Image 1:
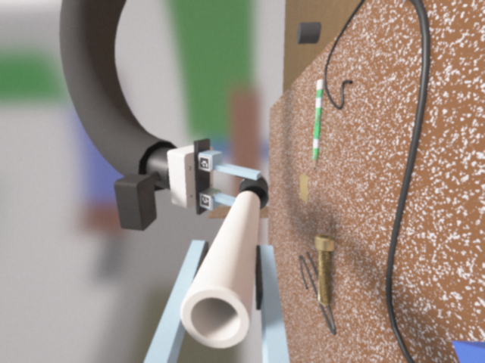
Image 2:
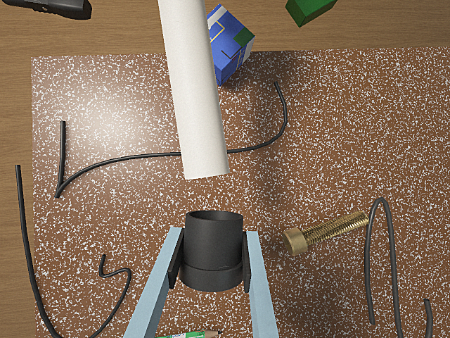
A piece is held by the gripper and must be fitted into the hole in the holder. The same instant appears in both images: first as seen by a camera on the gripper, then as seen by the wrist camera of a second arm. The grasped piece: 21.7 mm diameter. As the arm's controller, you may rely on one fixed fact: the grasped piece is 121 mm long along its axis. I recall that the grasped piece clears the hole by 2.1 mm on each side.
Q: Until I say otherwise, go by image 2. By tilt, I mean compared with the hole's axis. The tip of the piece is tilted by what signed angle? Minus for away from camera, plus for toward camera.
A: -4°
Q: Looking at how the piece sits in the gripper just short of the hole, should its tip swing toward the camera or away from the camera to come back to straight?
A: Its tip should swing 4° toward the camera.
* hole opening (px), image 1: (254, 197)
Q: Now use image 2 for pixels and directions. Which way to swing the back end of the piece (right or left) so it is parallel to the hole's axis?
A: right
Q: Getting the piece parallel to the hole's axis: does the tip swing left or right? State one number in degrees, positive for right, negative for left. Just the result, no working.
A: -12
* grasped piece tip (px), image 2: (207, 175)
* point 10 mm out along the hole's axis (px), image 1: (254, 202)
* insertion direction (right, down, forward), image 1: [0.04, -0.37, 0.93]
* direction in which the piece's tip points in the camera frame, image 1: [0.11, -0.18, 0.98]
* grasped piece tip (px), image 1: (247, 203)
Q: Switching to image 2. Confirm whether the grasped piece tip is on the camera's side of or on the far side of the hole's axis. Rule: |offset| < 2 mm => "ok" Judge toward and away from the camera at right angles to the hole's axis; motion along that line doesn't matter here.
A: camera's side
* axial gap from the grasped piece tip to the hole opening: 19.3 mm
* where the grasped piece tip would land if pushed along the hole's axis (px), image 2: (205, 216)
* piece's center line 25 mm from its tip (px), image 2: (200, 124)
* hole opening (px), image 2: (214, 214)
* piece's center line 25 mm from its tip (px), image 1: (245, 212)
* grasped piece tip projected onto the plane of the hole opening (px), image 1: (248, 193)
